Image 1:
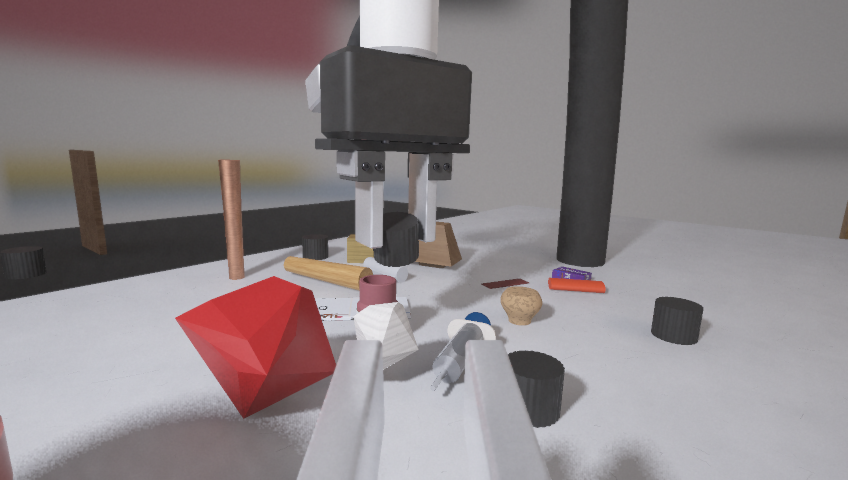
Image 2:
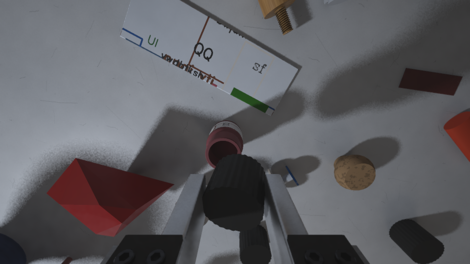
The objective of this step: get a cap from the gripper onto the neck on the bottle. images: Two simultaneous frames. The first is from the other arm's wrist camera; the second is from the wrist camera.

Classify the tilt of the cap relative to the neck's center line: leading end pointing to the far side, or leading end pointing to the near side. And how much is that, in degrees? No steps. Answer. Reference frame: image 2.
12.1 degrees to the near side

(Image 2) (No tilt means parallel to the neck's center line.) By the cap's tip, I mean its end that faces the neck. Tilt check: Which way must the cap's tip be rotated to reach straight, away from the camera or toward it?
The tip must be rotated 12.1° away from the camera.

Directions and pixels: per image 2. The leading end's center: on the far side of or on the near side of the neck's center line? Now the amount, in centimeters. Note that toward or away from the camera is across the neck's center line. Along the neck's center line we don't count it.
0.5 cm to the far side

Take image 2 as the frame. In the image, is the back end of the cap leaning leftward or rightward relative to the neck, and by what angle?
Leftward, 10.2°
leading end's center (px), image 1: (396, 255)
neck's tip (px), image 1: (378, 279)
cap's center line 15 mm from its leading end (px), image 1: (395, 235)
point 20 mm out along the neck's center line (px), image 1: (378, 250)
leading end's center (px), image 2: (239, 174)
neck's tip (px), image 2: (223, 154)
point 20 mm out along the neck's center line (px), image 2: (221, 169)
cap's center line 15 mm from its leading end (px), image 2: (235, 194)
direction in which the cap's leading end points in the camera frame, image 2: [0.19, -0.46, 0.87]
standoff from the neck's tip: 1.6 cm
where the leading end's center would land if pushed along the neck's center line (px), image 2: (239, 162)
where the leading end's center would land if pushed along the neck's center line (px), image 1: (396, 279)
